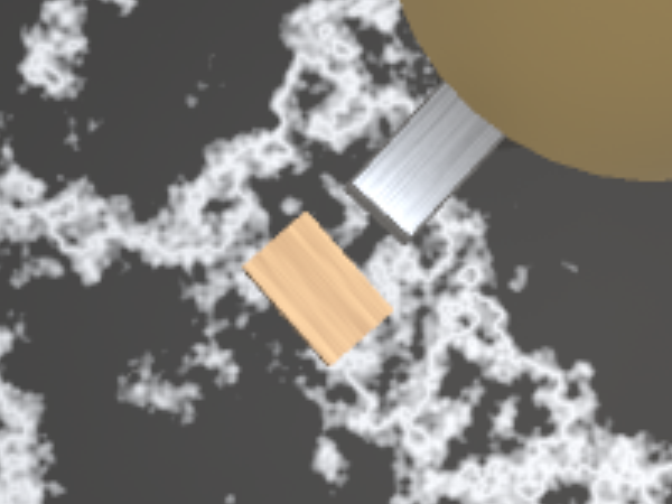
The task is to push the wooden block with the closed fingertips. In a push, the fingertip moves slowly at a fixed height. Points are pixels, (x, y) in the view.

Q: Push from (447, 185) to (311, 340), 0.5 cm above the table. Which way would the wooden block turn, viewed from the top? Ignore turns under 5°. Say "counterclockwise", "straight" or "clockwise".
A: clockwise
